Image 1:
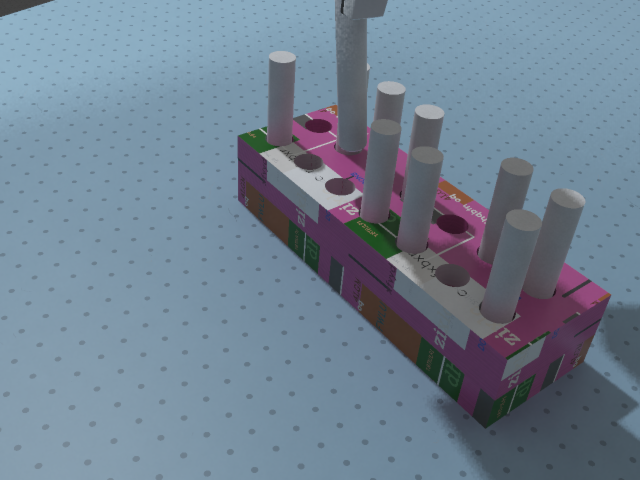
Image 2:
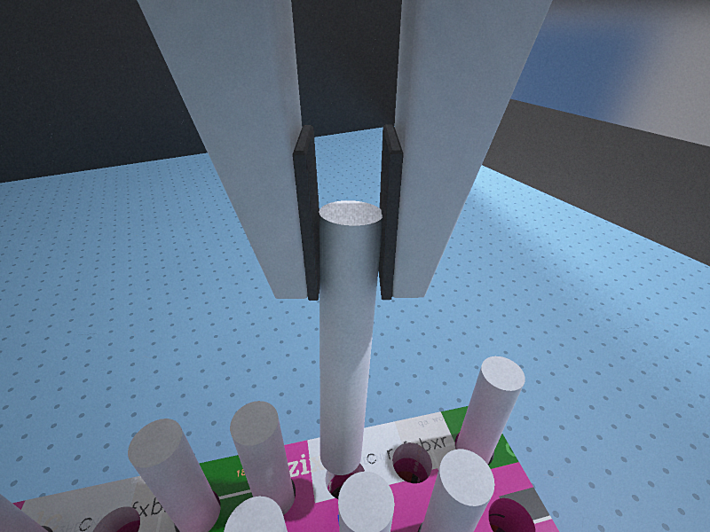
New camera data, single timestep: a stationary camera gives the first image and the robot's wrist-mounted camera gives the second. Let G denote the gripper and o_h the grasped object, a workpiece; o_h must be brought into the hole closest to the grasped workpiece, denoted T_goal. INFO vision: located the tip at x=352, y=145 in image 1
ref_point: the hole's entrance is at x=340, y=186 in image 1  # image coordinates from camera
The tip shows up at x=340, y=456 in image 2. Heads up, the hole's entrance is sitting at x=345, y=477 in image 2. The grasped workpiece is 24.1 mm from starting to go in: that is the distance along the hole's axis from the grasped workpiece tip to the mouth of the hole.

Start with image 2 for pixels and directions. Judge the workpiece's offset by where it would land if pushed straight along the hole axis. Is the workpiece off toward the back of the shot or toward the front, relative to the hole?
Toward the front
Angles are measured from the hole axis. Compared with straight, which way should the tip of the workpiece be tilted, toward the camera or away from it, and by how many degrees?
Away from the camera, 5°
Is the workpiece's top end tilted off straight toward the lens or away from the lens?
Away from the lens, 5 degrees.
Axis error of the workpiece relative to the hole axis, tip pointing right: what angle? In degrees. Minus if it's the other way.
-2
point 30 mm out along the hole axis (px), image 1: x=345, y=134
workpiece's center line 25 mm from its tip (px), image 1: x=352, y=98
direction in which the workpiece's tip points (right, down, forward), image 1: [0.03, 0.77, 0.63]
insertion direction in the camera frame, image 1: [-0.07, 0.77, 0.63]
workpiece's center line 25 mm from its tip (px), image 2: x=342, y=405
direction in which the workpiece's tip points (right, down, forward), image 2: [-0.04, 0.87, 0.49]
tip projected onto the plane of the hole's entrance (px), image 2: x=341, y=489
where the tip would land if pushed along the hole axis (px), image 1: x=348, y=186
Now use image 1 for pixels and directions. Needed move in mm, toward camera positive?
1 mm
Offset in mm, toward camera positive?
-1 mm
